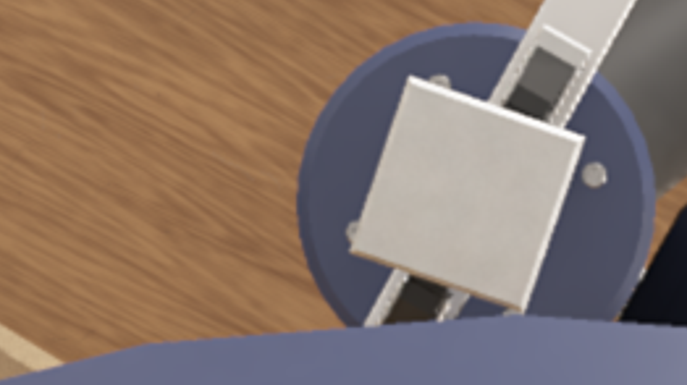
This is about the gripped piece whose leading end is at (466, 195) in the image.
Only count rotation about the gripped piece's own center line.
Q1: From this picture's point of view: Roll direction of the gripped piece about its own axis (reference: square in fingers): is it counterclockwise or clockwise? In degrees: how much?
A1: counterclockwise, 10°
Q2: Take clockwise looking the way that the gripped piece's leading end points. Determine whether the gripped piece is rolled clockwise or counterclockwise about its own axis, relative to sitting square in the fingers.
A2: clockwise
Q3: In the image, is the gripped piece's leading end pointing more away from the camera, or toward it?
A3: toward
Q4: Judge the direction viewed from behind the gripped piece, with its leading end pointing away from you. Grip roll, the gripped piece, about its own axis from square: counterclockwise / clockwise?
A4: clockwise
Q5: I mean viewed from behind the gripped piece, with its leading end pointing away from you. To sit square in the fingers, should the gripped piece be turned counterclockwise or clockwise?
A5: counterclockwise
